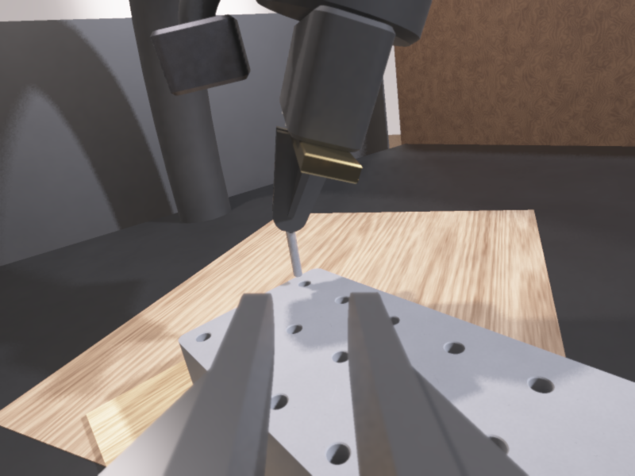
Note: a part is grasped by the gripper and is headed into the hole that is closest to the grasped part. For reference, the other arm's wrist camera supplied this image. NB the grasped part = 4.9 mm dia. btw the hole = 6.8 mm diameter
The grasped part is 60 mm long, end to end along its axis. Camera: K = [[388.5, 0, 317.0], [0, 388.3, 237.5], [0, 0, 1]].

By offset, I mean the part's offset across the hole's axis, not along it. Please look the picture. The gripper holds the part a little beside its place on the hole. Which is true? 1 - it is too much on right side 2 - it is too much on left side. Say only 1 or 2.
2
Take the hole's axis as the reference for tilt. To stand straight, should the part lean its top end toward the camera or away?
away
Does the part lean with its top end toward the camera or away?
toward
